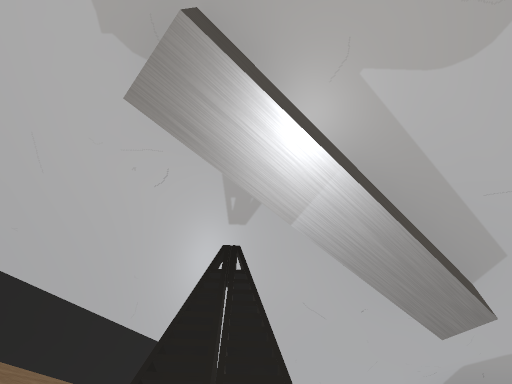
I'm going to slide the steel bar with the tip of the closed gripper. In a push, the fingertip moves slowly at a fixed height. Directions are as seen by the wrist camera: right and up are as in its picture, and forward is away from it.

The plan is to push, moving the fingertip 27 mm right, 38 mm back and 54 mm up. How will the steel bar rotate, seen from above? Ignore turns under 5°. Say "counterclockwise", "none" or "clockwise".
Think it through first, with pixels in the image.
The push goes from [231, 248] to [307, 100].
In the image, it goes mostly up.
The center of mass is at [354, 221].
The push's line passes left of the center of mass.
Pushing up, left of the center of mass, turns it clockwise.
Answer: clockwise

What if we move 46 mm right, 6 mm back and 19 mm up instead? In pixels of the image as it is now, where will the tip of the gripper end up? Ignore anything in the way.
[337, 206]
